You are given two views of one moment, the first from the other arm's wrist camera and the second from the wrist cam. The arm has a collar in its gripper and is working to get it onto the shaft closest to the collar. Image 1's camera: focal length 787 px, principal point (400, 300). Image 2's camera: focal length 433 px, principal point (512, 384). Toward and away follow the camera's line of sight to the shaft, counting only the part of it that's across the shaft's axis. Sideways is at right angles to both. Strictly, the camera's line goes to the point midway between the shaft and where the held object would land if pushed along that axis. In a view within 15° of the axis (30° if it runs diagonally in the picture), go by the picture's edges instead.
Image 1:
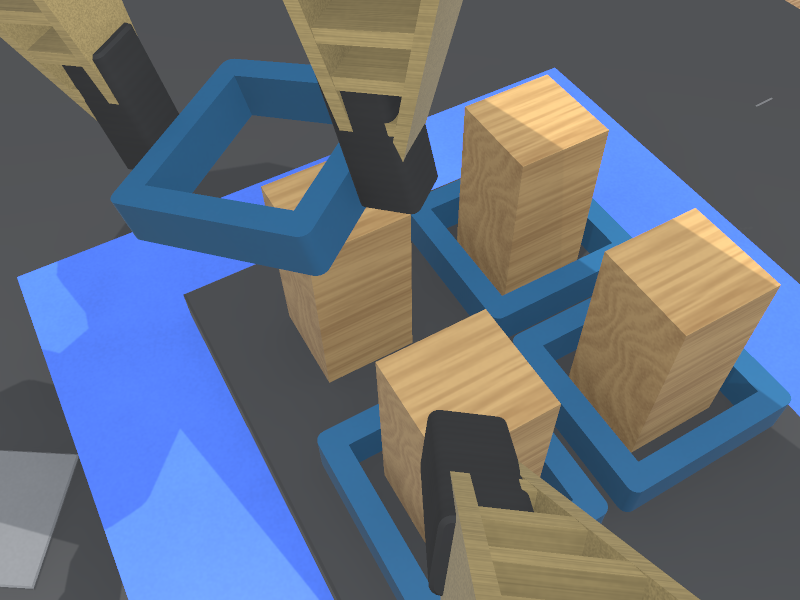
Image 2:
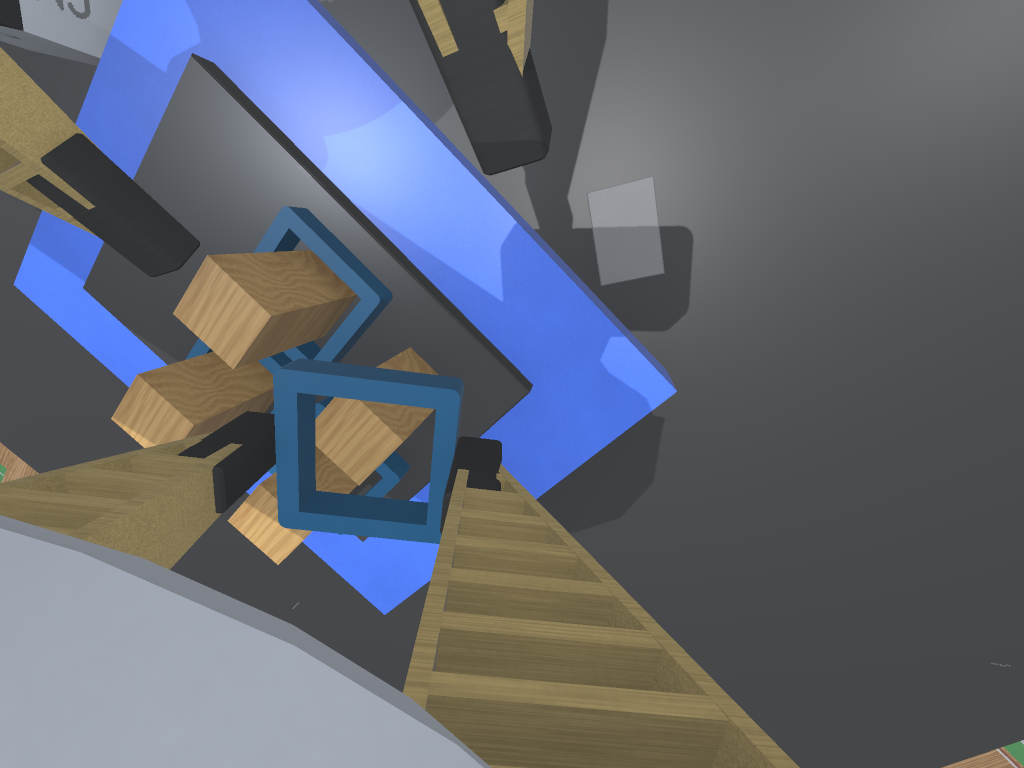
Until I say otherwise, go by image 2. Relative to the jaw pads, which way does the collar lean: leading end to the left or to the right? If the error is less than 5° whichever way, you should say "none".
none

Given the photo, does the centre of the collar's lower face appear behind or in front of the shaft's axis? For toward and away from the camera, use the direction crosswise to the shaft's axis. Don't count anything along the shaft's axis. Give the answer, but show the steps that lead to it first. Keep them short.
Image 2: leading end at (376, 444), shaft at (352, 437)
Image 1: leading end at (279, 176), shaft at (334, 200)
Let g be the gap along the axis, d the offset away from image 2's camera, and s the offset downward in image 2
s ≈ 5.1 mm
In image 2 it looks -3.0 mm out along the axis: 0.64 g + 0.76 d - 0.03 s = -3.0
In image 1 it looks -8.8 mm across the axis (right is positive): 0.95 d - 0.3 s = -8.8
Solving: g = 4.6 mm, d = -7.7 mm
=> In front

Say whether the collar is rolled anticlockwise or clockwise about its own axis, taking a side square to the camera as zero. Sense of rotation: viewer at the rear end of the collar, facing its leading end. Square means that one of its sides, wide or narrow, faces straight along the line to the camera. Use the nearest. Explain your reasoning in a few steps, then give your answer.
Across its leading end, its midline runs from (295, 435) to (457, 453)
Square to the camera, that would run from (303, 401) to (445, 484)
So it's rolled about 27° anticlockwise
=> Anticlockwise

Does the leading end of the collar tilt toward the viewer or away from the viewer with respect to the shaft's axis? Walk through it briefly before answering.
If it were straight, the collar would be seen about 39° from end-on
It's seen about 30° from end-on
Its rear end leans 39 - 30 = 9° toward the viewer, so its leading end points away from the viewer
=> Away
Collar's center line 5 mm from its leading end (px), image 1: (269, 154)
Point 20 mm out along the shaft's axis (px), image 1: (323, 107)
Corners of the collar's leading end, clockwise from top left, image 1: (244, 97), (421, 115), (324, 279), (132, 239)
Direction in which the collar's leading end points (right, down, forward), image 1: [0.21, 0.62, 0.76]
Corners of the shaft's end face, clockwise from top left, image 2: (344, 385), (403, 441), (359, 485), (302, 433)
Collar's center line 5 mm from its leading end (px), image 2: (370, 454)
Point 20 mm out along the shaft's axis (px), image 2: (300, 480)
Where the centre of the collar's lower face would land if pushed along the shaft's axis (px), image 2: (385, 436)
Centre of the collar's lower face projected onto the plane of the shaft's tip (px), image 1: (282, 195)
